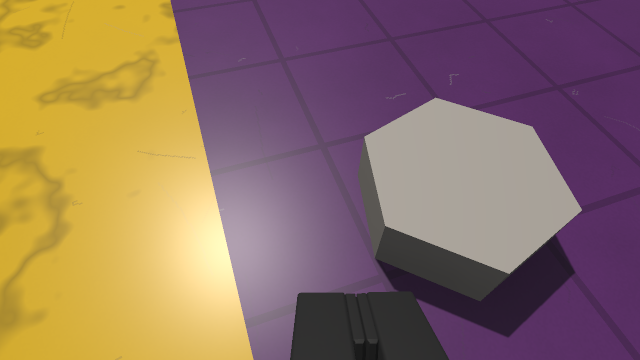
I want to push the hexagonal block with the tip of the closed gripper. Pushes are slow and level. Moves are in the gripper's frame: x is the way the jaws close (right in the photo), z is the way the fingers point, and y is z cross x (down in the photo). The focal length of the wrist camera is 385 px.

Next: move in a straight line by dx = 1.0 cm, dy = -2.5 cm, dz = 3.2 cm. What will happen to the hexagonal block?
It slides, and turns clockwise by about 30° (seen from above).
